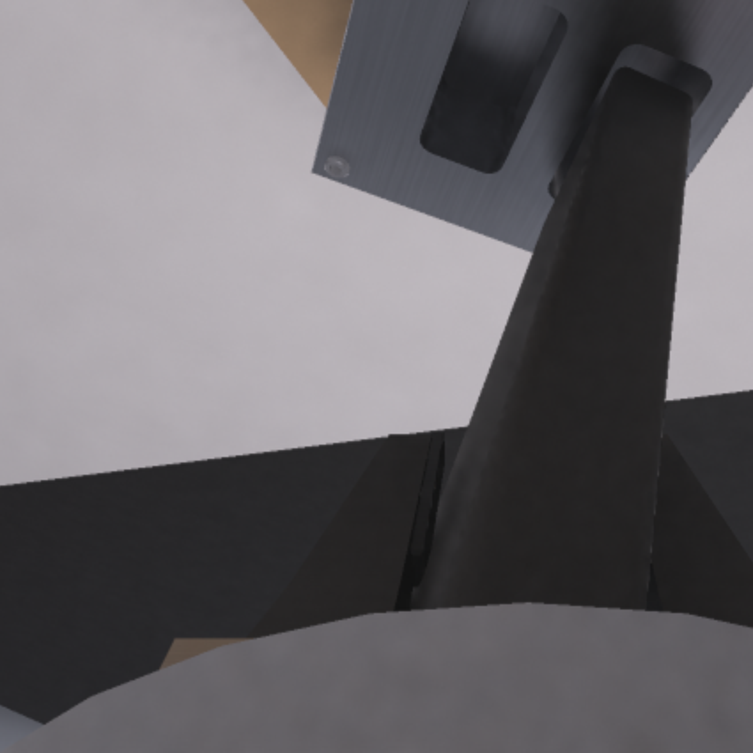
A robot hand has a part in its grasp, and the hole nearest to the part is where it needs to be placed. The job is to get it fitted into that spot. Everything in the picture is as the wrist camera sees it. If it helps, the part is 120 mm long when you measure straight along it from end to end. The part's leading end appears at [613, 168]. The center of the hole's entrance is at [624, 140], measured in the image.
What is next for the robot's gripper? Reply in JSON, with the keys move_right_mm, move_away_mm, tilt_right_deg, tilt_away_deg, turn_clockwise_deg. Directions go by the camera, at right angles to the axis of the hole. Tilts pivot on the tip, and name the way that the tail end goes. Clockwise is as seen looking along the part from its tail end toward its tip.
{"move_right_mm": 1.5, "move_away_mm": -3.0, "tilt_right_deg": 3, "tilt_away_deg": 15, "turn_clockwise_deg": 2}
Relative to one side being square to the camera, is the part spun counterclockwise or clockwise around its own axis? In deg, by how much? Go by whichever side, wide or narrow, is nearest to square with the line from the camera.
Clockwise, 11°
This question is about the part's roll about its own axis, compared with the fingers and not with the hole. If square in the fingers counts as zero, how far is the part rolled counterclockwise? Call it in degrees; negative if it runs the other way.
-21
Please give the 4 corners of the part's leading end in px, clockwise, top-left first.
[619, 62], [697, 97], [609, 262], [539, 231]
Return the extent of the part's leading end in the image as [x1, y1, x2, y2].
[539, 62, 697, 262]
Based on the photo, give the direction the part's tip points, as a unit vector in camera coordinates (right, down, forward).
[0.20, -0.49, 0.85]
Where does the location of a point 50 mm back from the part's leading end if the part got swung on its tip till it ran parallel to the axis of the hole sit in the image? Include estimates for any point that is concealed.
[590, 369]
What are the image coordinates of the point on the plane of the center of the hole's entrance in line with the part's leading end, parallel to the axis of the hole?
[615, 151]
